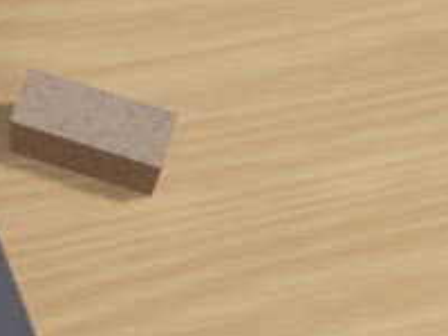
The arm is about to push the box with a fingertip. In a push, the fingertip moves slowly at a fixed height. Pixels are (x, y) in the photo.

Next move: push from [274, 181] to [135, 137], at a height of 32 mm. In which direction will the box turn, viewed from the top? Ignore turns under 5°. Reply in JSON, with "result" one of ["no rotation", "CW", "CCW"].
{"result": "no rotation"}
